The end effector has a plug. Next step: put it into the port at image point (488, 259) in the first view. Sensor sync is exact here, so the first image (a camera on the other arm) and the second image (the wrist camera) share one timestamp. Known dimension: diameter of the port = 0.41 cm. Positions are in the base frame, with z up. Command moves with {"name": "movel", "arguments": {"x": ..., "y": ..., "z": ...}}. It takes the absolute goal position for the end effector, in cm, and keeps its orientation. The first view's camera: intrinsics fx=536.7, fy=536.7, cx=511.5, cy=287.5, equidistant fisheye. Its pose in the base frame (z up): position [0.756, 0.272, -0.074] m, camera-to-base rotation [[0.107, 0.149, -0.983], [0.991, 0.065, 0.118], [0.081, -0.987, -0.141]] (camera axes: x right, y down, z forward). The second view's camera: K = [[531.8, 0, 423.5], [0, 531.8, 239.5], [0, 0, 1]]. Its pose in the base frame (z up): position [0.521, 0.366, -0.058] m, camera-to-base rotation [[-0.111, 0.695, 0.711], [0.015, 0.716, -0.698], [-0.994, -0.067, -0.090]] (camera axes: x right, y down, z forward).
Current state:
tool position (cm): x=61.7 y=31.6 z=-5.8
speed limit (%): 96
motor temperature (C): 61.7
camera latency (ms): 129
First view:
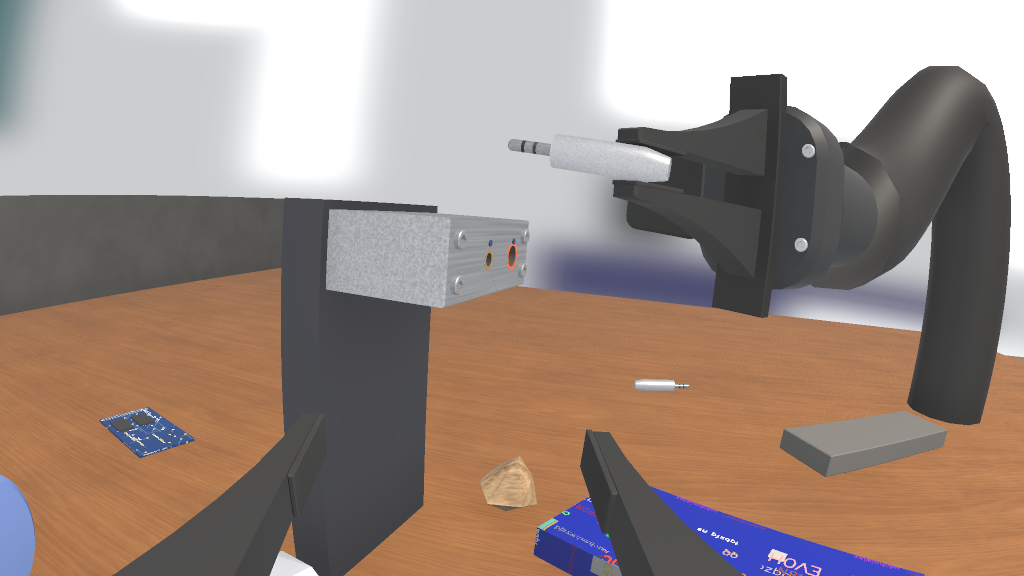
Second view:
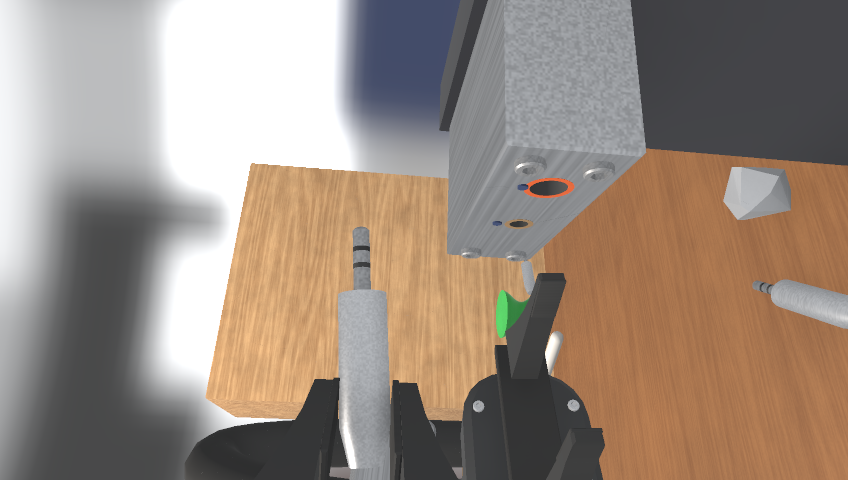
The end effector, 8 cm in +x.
{"name": "movel", "arguments": {"x": 69.7, "y": 31.6, "z": -5.8}}
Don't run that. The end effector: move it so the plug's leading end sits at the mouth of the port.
{"name": "movel", "arguments": {"x": 61.6, "y": 31.3, "z": -9.2}}
